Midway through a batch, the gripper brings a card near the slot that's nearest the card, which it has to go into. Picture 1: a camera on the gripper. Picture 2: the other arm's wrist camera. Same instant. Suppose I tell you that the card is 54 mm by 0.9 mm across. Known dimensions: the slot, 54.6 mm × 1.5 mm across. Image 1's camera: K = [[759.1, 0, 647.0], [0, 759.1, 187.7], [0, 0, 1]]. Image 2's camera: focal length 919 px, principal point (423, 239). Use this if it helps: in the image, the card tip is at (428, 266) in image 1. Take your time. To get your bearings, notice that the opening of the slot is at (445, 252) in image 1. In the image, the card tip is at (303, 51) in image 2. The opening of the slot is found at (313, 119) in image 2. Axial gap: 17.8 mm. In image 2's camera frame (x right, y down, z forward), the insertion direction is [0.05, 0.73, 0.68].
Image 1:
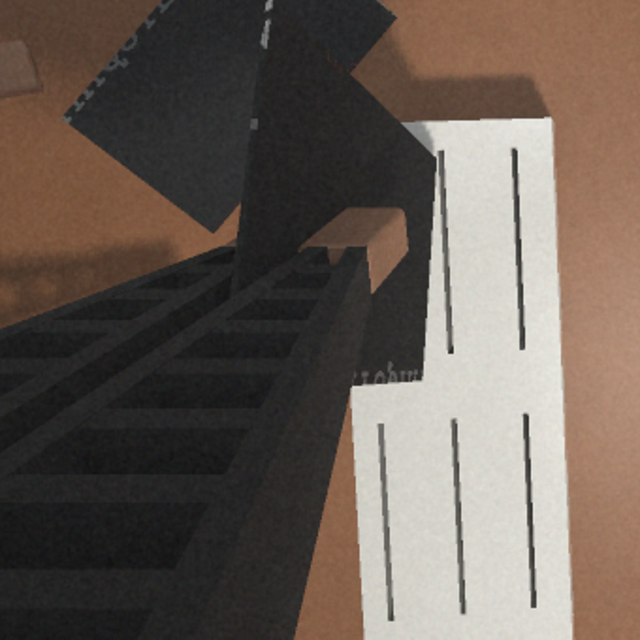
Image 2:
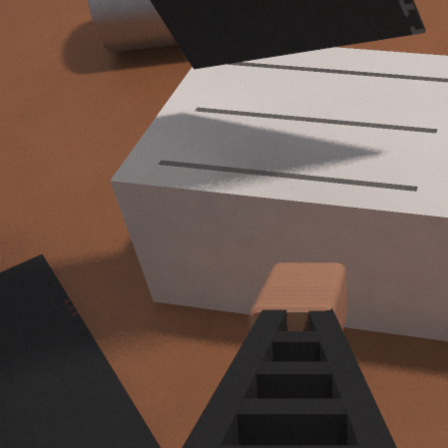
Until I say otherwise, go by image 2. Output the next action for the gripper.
Swing the card's tail end 16.9° right, pivoting on its tip. Roll it 2.8° counterclockwise, as seen from its tail end. Shift the card 1.5 mm farther from the camera. Then slide it straight in.
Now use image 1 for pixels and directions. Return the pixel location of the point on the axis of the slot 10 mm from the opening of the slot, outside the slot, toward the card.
(439, 258)
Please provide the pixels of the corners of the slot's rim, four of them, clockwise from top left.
(437, 153), (443, 153), (453, 350), (447, 351)
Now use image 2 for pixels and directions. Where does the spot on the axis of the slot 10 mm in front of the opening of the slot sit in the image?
(307, 80)
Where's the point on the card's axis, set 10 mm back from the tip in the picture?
(281, 10)
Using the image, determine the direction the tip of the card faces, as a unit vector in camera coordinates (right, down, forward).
[0.34, 0.67, 0.66]
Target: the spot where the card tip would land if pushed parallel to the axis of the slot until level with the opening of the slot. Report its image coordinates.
(314, 123)
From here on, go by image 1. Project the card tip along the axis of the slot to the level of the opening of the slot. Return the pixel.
(440, 255)
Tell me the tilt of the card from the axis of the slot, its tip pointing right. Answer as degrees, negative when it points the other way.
5.7
